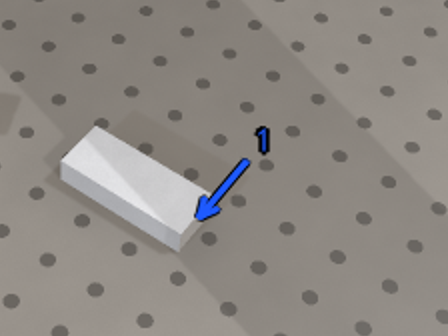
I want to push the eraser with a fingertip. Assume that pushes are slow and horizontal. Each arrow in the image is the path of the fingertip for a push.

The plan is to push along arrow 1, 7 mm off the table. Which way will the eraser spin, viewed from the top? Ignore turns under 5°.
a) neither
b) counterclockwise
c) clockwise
c
